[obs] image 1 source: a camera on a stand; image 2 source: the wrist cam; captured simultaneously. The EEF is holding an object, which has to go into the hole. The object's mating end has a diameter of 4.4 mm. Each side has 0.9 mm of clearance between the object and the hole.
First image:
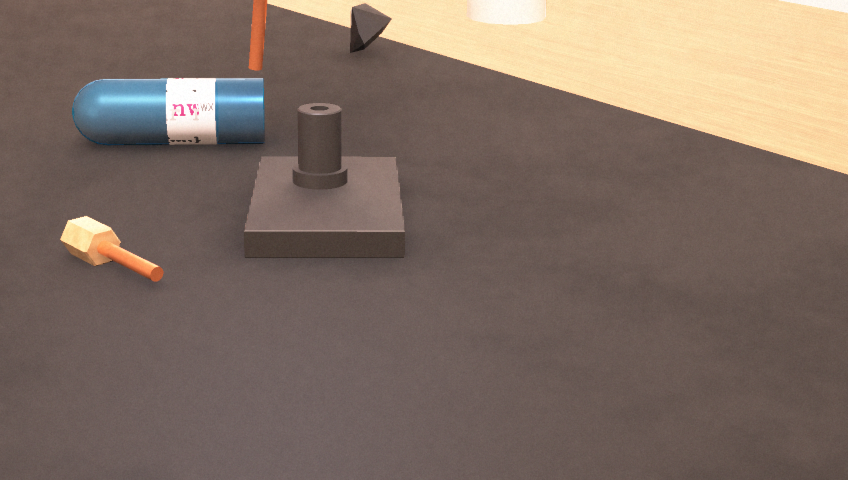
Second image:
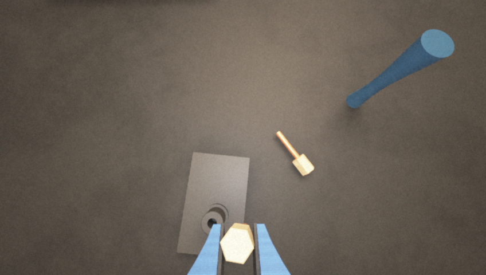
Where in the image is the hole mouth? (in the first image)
(319, 108)
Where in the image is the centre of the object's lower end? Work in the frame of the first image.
(255, 68)
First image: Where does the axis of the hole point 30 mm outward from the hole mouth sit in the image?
(318, 19)
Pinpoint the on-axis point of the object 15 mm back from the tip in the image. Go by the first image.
(258, 23)
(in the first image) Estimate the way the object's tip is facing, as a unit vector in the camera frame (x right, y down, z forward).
[-0.13, 0.90, 0.42]
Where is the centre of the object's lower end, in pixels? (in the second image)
(244, 227)
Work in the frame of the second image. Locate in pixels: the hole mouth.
(212, 223)
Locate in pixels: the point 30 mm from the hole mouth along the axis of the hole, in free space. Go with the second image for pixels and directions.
(203, 237)
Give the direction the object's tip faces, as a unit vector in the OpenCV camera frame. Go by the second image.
[0.08, 0.31, 0.95]
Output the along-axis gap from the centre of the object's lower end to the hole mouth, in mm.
14.1
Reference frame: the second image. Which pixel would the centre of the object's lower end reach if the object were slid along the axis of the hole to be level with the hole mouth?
(244, 222)
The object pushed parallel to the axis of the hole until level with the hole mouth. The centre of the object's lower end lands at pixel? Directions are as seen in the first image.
(256, 109)
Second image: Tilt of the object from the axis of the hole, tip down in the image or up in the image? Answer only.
down
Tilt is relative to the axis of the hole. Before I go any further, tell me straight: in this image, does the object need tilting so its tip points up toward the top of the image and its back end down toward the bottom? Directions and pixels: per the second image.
Yes
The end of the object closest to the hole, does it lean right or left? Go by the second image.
It leans right.
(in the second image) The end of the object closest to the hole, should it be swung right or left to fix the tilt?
It should be swung left.
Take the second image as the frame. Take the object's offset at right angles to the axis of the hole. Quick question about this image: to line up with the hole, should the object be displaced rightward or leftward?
It should be displaced leftward.
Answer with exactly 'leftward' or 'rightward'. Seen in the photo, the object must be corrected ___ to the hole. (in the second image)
leftward
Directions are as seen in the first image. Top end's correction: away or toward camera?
away
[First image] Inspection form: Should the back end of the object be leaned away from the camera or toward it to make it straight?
The back end should be leaned 5° away from the camera.
